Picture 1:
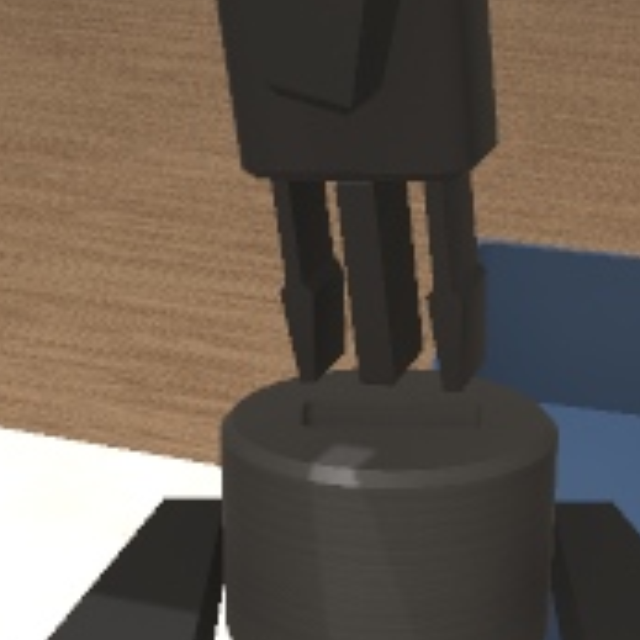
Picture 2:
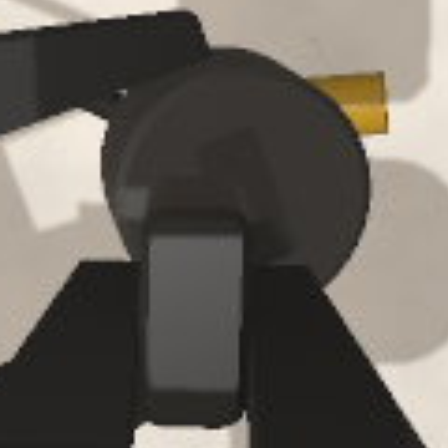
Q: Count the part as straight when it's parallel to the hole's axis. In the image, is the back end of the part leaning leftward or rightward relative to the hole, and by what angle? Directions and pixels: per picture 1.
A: Leftward, 6°

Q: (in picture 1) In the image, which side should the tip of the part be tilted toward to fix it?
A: Left

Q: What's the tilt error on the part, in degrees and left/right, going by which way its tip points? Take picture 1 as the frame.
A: 6° right

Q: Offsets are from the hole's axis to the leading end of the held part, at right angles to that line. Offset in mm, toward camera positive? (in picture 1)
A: 8.7 mm

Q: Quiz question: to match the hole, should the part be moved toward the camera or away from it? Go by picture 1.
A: Away from it

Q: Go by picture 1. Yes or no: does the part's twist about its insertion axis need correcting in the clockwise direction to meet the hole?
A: No

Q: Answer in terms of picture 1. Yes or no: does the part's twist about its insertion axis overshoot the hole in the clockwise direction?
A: Yes

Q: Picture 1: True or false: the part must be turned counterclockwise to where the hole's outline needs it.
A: True

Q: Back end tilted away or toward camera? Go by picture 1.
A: toward
